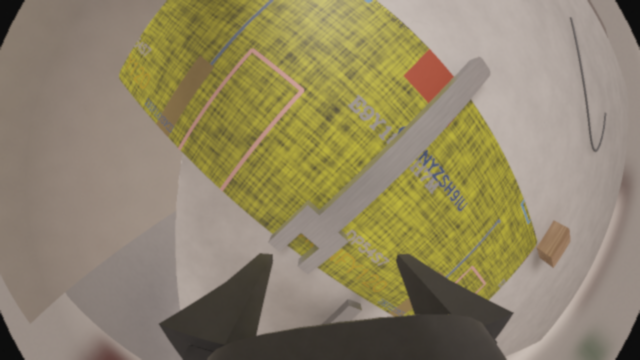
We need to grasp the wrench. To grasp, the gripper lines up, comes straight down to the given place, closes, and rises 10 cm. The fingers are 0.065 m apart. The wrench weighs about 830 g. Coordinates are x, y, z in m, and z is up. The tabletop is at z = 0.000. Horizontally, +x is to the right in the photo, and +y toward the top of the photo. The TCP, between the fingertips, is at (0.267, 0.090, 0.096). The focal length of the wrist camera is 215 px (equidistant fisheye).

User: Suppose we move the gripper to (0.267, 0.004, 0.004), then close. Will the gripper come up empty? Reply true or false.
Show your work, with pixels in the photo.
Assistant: Open fingertips: (296, 275) and (357, 275)
Their height above the table: 0.004 m
Way in: clear.
Between the pads: nothing. They close 0.008 m to the side of it.
Answer: true

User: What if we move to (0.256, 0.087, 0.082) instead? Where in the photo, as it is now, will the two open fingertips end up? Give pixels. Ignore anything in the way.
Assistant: (260, 247) and (370, 250)

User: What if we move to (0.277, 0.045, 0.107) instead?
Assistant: (295, 328) and (402, 323)
